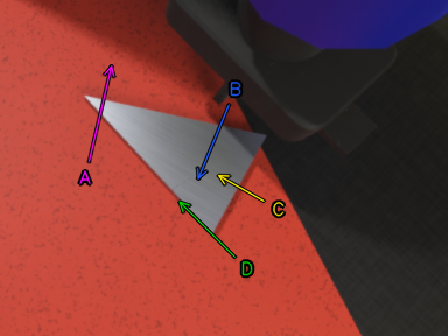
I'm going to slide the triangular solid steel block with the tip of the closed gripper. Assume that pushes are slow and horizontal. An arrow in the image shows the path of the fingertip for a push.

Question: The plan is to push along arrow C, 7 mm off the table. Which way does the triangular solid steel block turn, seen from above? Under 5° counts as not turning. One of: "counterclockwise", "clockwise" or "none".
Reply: none
